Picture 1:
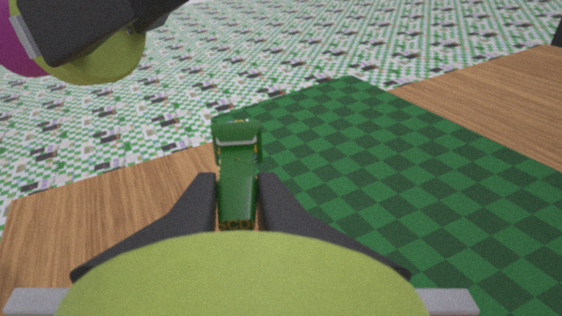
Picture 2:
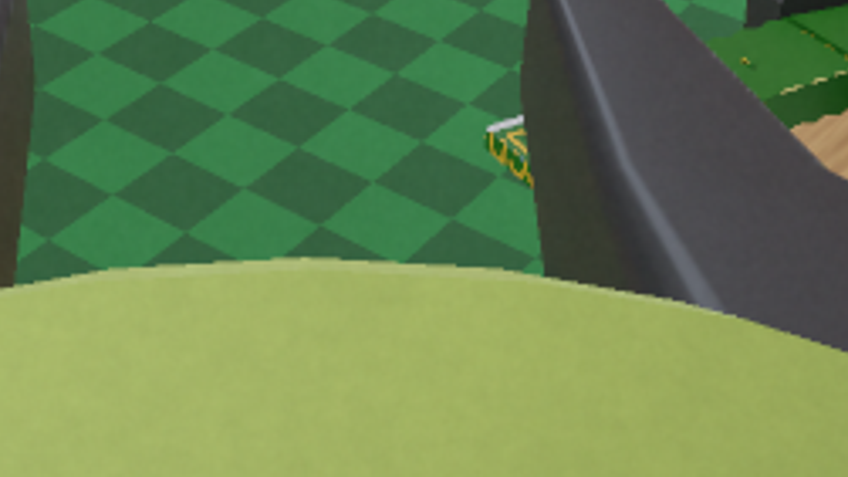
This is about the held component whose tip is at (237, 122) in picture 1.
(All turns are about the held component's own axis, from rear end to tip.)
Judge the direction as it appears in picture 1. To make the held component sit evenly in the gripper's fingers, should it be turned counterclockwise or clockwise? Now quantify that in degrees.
5° clockwise
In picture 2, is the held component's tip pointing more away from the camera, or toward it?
Toward
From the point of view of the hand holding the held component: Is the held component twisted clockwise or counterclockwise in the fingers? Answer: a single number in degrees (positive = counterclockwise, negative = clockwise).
5
